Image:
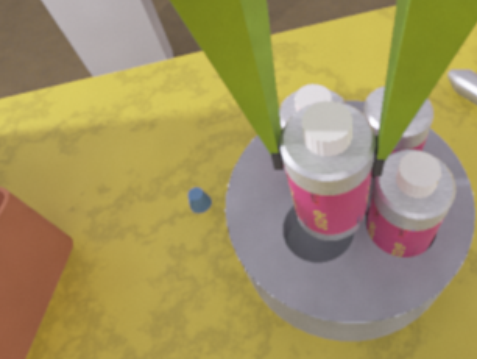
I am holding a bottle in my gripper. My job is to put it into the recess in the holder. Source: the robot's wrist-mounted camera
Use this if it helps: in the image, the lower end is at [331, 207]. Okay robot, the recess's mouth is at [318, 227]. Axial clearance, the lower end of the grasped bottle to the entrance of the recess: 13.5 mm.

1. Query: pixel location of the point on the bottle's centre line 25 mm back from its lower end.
[330, 190]
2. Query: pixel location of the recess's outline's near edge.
[319, 262]
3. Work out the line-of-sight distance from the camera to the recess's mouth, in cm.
25.7 cm
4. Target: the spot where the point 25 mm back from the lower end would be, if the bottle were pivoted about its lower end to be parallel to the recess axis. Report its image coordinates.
[331, 188]
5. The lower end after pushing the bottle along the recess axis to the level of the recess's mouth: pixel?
[331, 216]
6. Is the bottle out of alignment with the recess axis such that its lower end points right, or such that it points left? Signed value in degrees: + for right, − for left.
1.4
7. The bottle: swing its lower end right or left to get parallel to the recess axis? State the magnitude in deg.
1.4° left
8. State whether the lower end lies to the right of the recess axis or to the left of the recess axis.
Right
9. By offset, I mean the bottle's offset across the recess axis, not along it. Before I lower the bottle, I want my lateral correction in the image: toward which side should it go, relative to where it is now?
The left.
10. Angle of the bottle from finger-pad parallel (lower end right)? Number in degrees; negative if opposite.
1.0
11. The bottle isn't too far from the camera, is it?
Yes, it is.
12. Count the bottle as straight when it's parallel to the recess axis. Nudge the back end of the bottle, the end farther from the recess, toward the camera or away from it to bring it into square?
Away from it
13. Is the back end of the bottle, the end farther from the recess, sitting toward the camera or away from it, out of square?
Toward the camera
